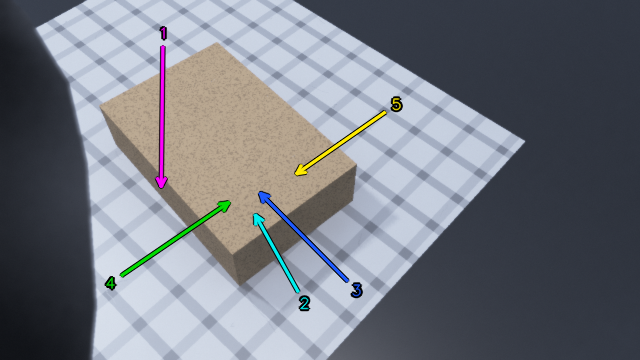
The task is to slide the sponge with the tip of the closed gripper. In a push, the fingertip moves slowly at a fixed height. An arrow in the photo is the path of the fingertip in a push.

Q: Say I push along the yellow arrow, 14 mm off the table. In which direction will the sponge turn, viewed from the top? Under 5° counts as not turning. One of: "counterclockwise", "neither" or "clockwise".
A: clockwise
